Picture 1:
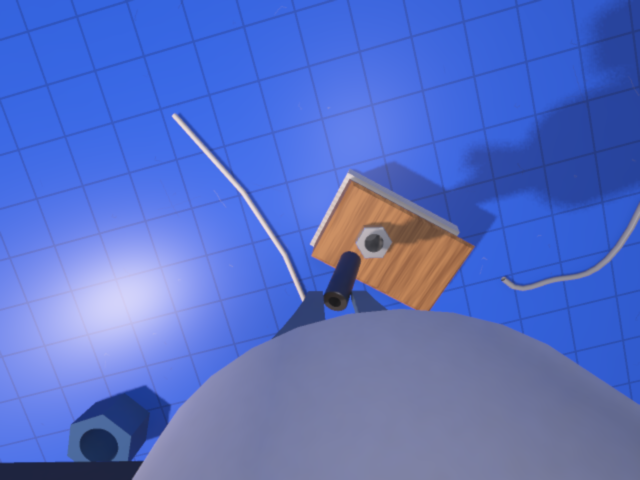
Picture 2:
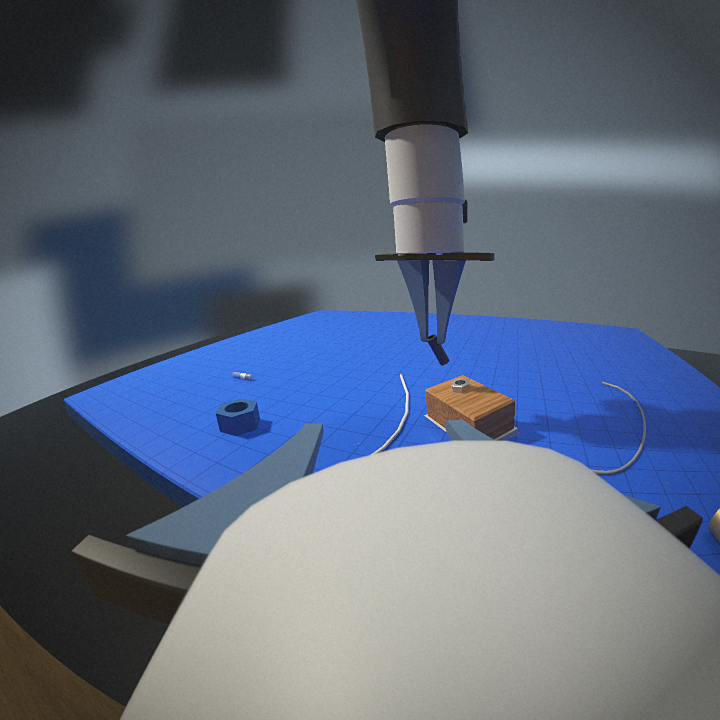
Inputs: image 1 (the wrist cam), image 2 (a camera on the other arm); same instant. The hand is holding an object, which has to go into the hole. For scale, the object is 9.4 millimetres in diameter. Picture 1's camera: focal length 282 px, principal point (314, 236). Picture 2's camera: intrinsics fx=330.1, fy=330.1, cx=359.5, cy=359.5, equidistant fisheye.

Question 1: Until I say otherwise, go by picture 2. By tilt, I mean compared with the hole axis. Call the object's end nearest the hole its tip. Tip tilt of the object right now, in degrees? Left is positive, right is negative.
-20.4°
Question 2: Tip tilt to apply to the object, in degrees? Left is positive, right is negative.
+20.4°
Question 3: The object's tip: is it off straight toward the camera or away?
Away, by 8.0°.
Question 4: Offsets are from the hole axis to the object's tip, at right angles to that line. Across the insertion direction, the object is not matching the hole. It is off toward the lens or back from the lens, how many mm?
Back from the lens, 3 mm.
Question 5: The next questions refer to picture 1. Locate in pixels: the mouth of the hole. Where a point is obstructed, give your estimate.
(373, 243)
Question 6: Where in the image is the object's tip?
(350, 260)
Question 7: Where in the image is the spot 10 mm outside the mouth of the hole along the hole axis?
(376, 248)
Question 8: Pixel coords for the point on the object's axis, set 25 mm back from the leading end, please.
(336, 297)
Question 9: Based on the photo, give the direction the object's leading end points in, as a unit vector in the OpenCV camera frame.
[0.31, -0.49, 0.82]
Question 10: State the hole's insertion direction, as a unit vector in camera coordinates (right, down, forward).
[0.07, -0.24, 0.97]
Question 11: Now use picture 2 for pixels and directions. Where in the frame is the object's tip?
(444, 362)
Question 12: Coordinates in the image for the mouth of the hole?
(460, 382)
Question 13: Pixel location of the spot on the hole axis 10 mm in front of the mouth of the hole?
(459, 372)
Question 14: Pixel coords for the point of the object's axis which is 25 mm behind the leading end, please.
(432, 339)
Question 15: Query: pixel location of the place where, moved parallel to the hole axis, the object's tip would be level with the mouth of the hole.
(446, 381)
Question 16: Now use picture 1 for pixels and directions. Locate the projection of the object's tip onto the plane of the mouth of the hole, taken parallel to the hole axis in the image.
(348, 247)
